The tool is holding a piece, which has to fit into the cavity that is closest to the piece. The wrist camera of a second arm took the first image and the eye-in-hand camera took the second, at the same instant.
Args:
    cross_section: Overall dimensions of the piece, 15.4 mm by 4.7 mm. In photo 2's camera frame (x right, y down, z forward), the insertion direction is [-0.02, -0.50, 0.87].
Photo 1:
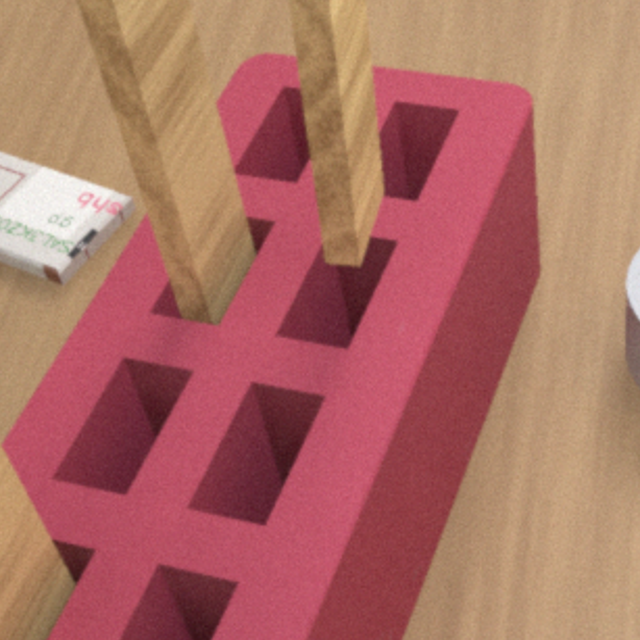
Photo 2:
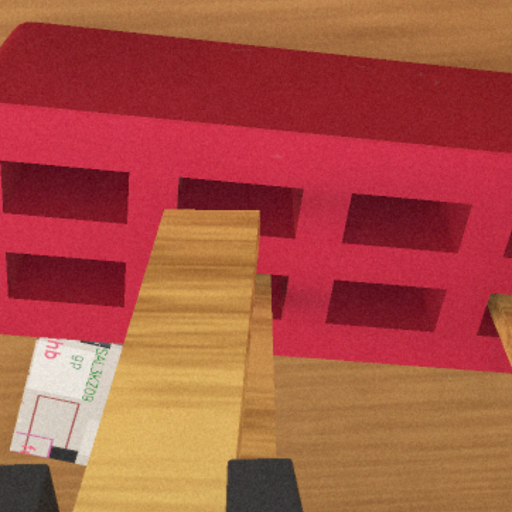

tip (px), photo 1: (355, 229)
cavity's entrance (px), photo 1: (338, 287)
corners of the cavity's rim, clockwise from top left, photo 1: (329, 229), (398, 240), (348, 349), (274, 336)
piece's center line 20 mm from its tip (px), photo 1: (341, 106)
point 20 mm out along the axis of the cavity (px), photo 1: (315, 177)
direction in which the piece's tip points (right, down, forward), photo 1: [0.04, 0.66, 0.75]
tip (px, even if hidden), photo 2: (212, 220)
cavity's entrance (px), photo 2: (238, 208)
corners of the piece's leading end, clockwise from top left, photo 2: (167, 210), (256, 211), (257, 231), (169, 230)
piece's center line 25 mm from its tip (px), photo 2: (193, 320)
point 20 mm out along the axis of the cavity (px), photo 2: (236, 282)
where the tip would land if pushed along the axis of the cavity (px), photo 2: (214, 196)
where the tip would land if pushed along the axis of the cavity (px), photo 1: (362, 267)
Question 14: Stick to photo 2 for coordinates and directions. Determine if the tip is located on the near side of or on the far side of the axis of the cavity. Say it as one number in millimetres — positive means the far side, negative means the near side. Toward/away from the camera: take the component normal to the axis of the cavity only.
-2.3
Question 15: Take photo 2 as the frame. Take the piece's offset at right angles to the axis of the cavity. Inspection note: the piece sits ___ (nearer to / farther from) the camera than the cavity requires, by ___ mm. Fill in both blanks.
Nearer to, 2.3 mm
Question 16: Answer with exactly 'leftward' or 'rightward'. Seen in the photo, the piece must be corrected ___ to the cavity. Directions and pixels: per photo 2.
rightward
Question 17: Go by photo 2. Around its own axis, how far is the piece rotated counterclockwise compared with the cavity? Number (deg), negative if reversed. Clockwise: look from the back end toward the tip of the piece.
8
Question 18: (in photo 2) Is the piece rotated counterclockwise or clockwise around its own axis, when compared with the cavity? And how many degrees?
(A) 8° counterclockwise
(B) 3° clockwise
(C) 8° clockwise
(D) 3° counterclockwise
A
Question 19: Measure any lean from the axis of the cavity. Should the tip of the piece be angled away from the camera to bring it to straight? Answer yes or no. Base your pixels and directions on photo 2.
no
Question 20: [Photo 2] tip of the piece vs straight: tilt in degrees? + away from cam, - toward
+2°
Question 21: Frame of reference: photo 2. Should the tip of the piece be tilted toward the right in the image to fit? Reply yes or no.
no
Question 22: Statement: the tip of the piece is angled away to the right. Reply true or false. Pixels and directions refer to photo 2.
true
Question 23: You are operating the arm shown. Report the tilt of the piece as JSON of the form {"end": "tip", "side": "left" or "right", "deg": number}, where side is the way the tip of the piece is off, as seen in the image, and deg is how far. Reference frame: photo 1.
{"end": "tip", "side": "left", "deg": 3}
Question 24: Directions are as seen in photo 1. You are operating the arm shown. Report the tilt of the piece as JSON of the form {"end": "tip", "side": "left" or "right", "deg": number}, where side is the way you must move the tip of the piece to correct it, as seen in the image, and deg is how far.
{"end": "tip", "side": "right", "deg": 3}
